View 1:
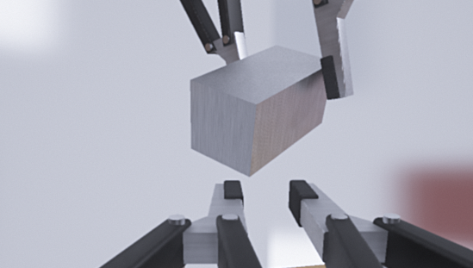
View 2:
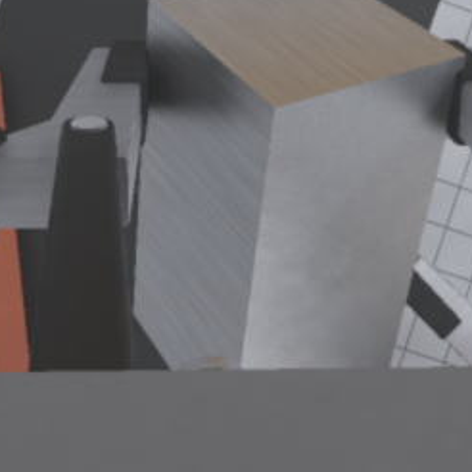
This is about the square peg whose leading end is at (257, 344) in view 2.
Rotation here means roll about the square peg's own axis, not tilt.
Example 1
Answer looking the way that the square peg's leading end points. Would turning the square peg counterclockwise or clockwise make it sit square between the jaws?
Clockwise
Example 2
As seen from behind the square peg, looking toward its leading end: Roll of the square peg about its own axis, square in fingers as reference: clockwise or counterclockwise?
Counterclockwise
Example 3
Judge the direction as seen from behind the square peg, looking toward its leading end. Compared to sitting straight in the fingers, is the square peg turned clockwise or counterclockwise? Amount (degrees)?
Counterclockwise, 30°
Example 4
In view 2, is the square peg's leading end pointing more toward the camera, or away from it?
Away
